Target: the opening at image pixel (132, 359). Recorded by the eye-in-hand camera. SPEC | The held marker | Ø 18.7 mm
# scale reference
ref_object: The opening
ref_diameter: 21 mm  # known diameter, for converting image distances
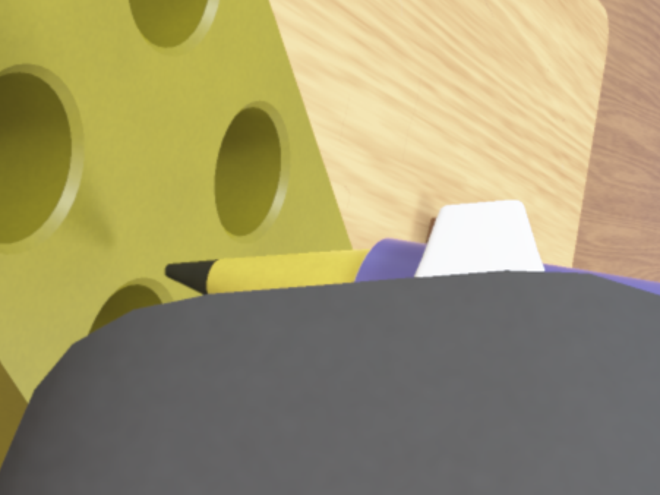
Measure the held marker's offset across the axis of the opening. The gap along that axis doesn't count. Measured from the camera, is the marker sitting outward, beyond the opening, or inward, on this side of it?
Inward
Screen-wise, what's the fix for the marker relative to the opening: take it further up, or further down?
Take it further down on the screen.
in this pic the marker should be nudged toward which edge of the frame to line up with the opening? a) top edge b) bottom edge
b
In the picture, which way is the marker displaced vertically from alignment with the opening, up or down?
Up
